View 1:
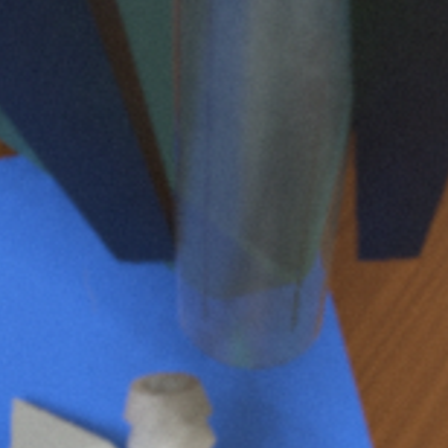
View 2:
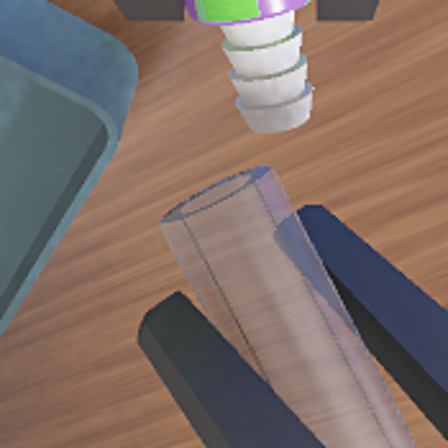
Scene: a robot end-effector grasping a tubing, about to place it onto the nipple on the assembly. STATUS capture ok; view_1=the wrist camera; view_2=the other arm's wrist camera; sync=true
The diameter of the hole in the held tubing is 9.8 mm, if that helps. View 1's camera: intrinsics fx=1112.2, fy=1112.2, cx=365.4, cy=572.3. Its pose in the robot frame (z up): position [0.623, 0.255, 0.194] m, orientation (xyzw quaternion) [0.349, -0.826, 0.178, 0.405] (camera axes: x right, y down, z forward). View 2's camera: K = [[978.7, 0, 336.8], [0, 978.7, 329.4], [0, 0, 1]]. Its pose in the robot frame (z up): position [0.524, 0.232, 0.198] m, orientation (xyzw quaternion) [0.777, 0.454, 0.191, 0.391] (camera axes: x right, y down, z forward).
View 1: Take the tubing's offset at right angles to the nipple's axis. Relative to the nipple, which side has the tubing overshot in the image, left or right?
Right
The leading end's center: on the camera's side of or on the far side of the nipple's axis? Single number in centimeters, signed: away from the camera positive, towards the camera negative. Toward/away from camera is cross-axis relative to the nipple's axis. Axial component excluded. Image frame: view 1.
0.28
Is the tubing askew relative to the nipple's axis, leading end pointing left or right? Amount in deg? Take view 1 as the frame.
Left, 4°
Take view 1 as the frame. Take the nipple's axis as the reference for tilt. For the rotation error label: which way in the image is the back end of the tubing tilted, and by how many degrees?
Right, 4°
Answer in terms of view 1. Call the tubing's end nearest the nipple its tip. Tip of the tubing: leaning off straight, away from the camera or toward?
Away
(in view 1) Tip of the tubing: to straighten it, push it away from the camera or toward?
Toward
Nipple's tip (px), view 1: (165, 383)
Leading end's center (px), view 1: (250, 312)
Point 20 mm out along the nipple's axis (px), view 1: (144, 184)
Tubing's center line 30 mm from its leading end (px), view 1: (268, 69)
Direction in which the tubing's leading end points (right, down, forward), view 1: [-0.14, 0.45, 0.88]
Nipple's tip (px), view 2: (279, 120)
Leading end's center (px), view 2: (215, 194)
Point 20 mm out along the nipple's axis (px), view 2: (310, 264)
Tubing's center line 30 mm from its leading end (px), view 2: (330, 416)
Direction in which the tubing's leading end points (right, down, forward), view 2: [-0.46, -0.89, -0.02]
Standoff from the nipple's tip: 0.63 cm
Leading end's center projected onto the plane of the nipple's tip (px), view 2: (202, 146)
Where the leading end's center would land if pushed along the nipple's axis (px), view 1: (254, 369)
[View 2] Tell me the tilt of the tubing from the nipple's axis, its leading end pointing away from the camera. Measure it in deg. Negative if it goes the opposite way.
32
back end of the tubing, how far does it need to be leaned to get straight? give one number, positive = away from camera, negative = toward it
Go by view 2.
+32°
